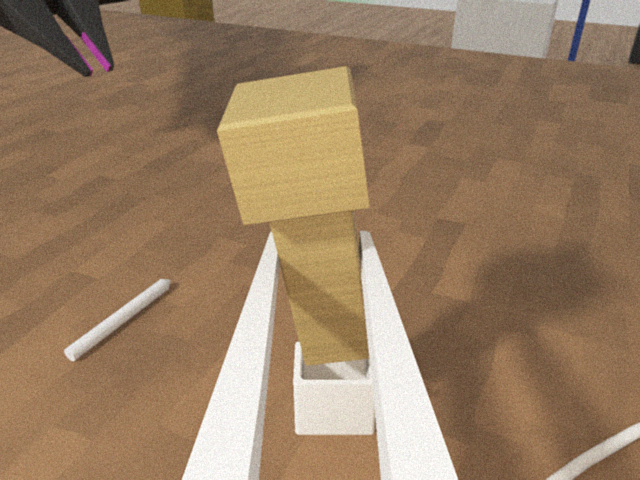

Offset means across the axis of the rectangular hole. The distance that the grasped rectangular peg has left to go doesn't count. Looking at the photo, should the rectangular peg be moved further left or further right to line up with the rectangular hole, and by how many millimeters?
Further left, 1 mm
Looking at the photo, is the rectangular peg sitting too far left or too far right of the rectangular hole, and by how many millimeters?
Too far right, 1 mm
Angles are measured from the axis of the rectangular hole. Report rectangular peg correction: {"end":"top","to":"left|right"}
{"end":"top","to":"right"}
